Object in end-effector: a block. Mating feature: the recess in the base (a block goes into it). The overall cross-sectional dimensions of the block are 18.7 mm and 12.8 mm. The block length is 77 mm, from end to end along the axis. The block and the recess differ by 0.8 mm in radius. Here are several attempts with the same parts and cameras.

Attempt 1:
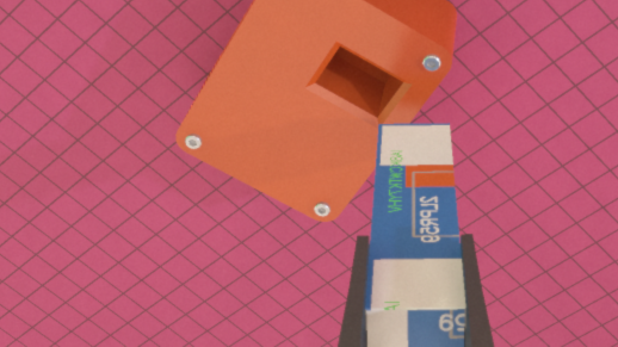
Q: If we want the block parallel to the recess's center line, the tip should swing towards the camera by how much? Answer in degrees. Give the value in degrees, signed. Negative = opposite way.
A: 8.8

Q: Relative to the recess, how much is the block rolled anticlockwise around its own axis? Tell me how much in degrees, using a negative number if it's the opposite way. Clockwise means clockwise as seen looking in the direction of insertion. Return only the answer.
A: 32.4

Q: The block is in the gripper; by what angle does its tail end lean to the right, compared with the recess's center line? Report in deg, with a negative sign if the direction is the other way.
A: 3.8

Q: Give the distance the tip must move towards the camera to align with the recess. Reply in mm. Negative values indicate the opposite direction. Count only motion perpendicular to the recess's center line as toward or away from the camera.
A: 5.9

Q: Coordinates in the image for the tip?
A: [414, 144]

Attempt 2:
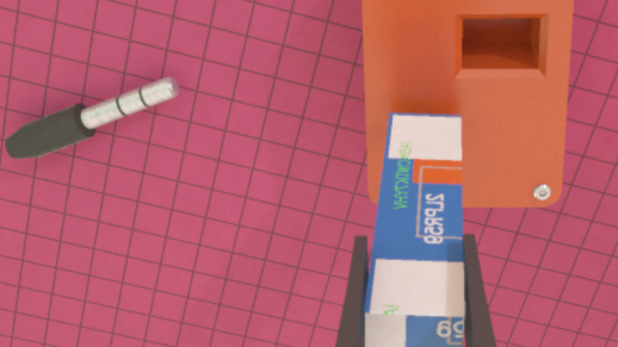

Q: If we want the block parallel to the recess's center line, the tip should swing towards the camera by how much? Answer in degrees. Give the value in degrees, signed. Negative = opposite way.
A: -1.7

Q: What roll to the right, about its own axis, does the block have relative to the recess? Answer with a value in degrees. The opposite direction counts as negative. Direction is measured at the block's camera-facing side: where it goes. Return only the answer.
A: 1.9

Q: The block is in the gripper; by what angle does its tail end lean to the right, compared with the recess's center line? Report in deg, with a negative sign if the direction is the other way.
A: -1.7

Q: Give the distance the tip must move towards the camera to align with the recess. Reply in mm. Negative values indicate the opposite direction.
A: 21.7

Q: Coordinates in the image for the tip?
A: [424, 134]

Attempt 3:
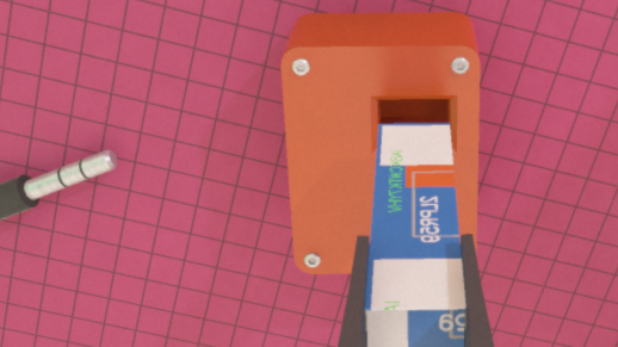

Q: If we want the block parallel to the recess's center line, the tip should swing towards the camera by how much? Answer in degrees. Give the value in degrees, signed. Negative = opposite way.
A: 0.0

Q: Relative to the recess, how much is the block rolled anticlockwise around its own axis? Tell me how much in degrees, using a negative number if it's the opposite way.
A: 0.0

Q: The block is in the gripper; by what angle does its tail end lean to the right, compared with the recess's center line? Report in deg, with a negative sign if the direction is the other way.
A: 0.0

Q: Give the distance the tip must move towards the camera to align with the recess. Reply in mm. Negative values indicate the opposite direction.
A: 0.0

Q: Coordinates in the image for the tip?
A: [414, 144]

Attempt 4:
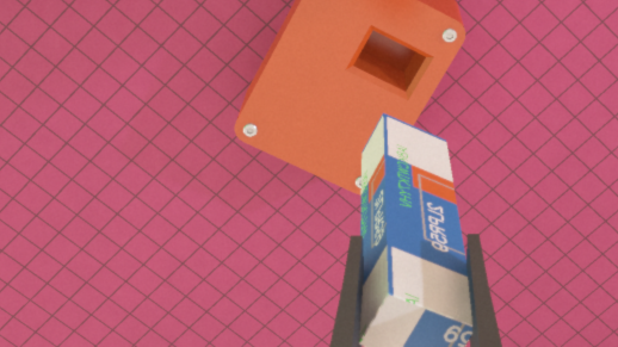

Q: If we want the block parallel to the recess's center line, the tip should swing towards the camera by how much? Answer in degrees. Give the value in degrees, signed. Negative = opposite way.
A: -1.3

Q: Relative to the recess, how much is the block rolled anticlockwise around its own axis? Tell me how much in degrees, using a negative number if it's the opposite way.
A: 2.2

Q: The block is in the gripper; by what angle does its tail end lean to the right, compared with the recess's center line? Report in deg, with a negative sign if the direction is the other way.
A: 0.3

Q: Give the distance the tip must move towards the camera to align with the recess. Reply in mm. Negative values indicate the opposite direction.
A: -1.6

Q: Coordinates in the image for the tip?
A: [404, 145]

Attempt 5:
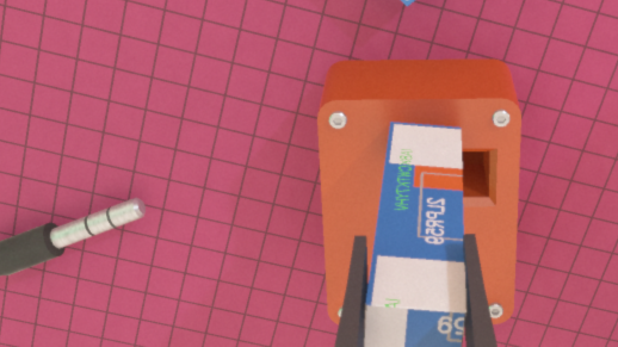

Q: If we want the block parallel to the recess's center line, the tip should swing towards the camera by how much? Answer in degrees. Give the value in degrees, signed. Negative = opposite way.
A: 0.6

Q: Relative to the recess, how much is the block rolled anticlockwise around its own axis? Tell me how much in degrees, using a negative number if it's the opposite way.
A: -4.7

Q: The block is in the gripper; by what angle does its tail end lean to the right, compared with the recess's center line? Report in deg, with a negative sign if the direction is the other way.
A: -2.2

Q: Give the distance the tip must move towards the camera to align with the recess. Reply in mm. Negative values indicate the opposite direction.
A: -10.8

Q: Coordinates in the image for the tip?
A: [423, 145]

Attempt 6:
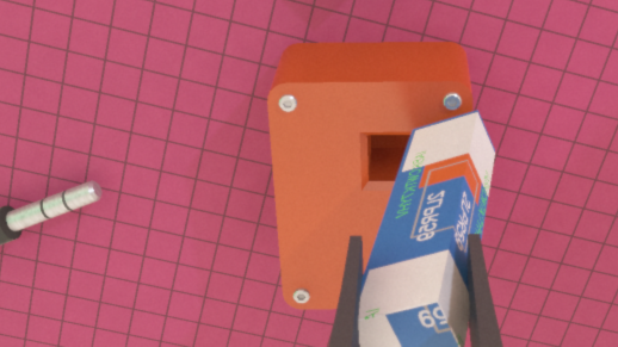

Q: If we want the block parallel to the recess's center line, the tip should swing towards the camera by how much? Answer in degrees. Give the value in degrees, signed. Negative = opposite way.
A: -0.2

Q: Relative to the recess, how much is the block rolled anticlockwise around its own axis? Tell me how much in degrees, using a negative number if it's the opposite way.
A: 22.3

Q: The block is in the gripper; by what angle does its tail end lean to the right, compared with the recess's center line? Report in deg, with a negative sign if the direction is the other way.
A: -9.4

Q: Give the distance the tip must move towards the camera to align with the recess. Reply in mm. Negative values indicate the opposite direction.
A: -7.1

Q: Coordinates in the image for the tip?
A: [454, 139]

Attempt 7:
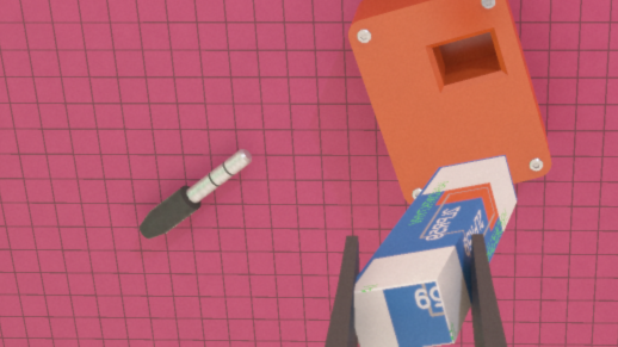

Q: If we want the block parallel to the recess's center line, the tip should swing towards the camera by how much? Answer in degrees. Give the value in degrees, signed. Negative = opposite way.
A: 8.7

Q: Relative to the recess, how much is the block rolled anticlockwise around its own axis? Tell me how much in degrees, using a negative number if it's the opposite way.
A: -0.2

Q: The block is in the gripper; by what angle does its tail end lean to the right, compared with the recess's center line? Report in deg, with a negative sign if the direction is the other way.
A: -11.8

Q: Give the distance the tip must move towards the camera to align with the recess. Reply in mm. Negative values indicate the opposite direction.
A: 9.2

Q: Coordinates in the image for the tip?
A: [478, 183]

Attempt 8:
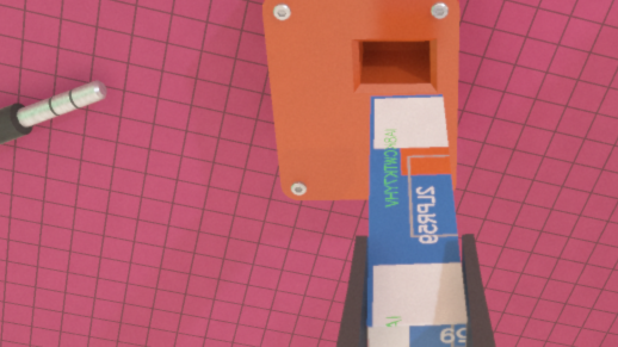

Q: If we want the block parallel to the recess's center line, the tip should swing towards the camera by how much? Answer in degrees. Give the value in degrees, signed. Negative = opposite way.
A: 0.4

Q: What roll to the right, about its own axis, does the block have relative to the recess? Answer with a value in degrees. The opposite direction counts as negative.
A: 0.0

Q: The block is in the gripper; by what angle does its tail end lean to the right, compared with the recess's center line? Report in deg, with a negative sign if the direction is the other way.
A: 1.6

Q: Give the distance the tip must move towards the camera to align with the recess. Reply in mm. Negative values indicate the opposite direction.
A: 0.6

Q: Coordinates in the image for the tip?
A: [406, 115]
